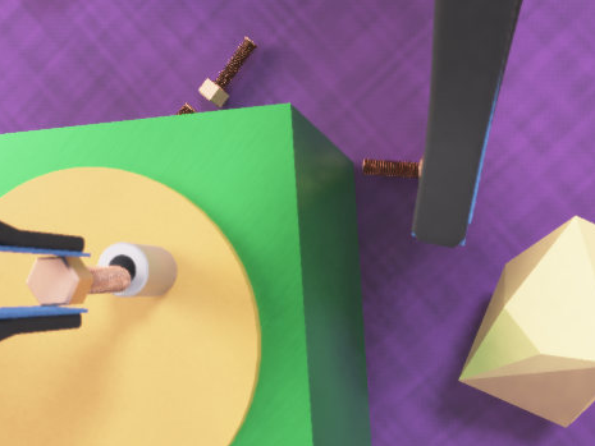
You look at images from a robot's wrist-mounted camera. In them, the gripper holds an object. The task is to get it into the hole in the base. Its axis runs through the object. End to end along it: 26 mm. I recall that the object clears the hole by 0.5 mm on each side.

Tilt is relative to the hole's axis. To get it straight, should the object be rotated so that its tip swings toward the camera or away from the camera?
Toward the camera
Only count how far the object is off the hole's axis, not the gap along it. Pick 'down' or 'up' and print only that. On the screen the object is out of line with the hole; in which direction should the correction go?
up
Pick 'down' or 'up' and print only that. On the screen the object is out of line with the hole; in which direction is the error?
down
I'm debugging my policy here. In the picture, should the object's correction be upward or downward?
Upward
